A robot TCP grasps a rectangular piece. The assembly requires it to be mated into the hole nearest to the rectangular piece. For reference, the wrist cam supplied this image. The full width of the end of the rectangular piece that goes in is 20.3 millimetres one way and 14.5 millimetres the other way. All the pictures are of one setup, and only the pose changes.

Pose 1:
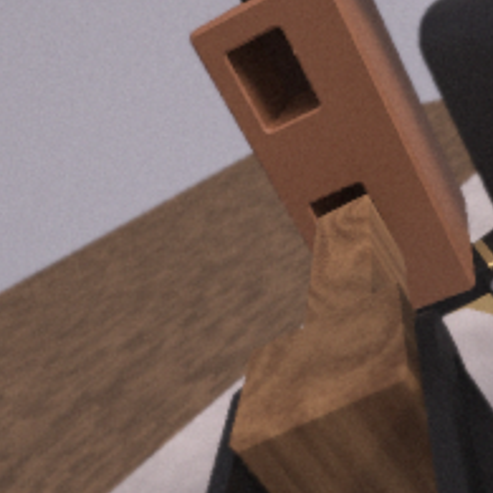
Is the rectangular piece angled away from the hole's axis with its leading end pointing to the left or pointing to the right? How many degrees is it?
Left, 5°
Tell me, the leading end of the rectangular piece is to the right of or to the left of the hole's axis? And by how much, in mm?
Right, 2.6 mm
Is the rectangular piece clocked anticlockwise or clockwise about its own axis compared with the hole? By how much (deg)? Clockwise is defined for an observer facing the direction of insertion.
Anticlockwise, 2°
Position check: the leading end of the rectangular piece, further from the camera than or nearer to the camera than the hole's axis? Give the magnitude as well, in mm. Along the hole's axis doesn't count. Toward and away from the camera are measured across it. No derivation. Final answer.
Nearer, 1.0 mm
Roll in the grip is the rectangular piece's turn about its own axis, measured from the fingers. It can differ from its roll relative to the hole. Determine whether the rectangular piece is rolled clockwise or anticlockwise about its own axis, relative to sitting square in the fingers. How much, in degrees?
Anticlockwise, 3°

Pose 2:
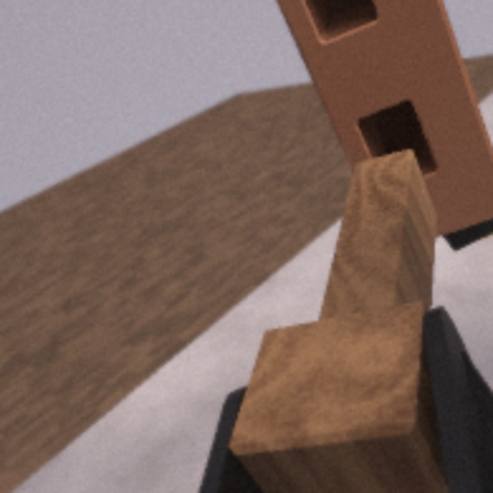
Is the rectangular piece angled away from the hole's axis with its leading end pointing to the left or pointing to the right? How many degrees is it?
Right, 6°
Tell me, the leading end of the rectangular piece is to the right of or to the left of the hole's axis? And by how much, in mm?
Left, 0.8 mm
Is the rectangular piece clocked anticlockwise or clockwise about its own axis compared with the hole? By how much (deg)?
Clockwise, 2°
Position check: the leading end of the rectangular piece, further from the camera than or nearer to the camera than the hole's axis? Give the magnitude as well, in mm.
Further, 3.6 mm
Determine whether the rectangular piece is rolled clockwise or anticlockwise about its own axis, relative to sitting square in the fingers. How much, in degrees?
Clockwise, 5°
